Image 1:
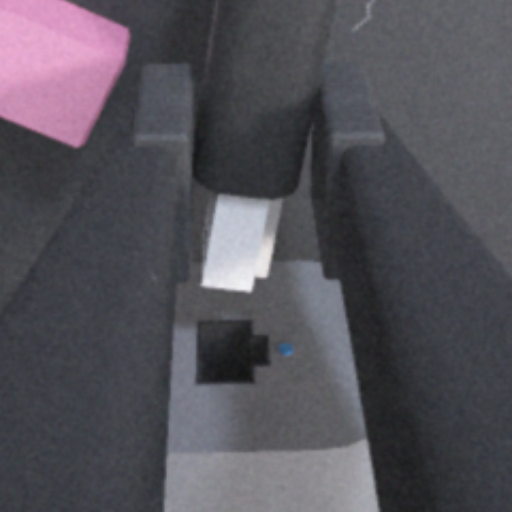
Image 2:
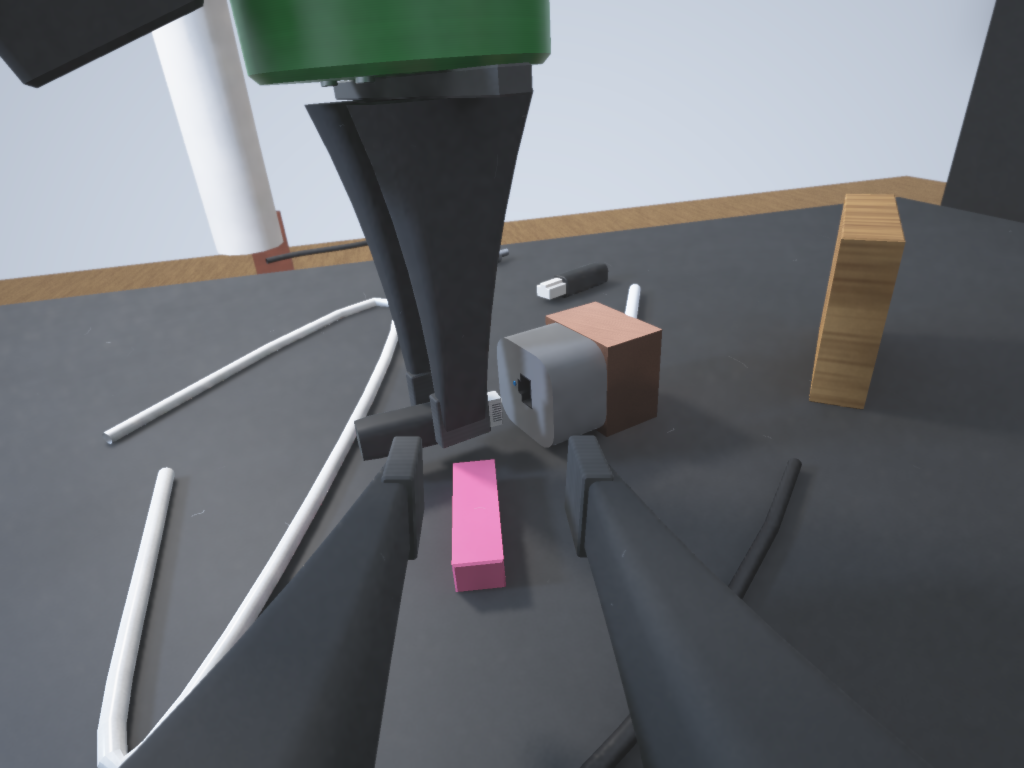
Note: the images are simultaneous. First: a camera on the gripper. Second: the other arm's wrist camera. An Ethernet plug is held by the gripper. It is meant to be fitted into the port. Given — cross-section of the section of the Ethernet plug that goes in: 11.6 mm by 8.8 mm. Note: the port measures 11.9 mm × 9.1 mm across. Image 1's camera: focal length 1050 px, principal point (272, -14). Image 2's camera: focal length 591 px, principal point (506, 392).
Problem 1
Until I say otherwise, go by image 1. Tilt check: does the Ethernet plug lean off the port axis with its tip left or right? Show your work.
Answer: Tip at (225, 263)
30 mm back along its center line: (262, 68)
If it were straight, that would be at (226, 64)
The difference has a component of 36.3 px right
At about 7.86 px/mm, that's 36.3 / 7.86 = 4.6 mm
Its rear end leans asin(4.6 / 30) = 9° that way, so its tip points left
=> left

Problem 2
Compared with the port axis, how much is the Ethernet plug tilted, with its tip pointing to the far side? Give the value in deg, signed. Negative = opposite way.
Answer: 1

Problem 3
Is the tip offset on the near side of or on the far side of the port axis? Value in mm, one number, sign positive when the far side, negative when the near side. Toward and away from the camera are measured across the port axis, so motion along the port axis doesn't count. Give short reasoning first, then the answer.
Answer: Image 1: tip at (225, 263), port at (225, 351)
Image 2: tip at (499, 407), port at (526, 391)
Let g be the gap along the axis, d the offset away from image 1's camera, and s the offset to the right in image 1
s ≈ 0.1 mm
In image 1 it looks 11.5 mm out along the axis: 0.77 g + 0.64 d = 11.5
In image 2 it looks 2.6 mm across the axis (down is positive): 0.84 d - 0.54 s = 2.6
Solving: g = 12.3 mm, d = 3.2 mm
=> 3.2
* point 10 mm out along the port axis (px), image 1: (225, 291)
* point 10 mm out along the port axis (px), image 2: (504, 398)
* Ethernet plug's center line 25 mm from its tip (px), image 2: (436, 422)
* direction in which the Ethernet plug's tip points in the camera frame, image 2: [0.93, -0.21, 0.30]
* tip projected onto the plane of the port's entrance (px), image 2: (526, 398)
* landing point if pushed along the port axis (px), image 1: (225, 336)

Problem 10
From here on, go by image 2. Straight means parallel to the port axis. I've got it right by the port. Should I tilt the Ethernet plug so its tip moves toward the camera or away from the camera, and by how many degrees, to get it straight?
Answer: Tip away from the camera, 7°
